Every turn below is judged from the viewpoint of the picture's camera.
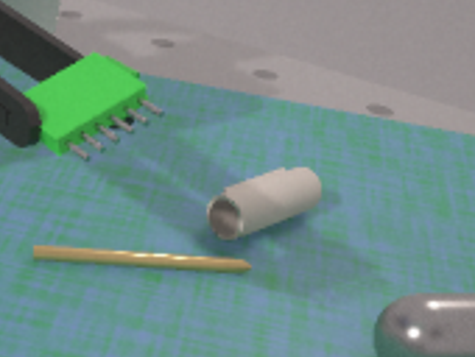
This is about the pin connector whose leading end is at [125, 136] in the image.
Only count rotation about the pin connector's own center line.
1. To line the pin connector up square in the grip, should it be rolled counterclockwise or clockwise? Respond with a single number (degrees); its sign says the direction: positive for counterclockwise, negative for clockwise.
-21
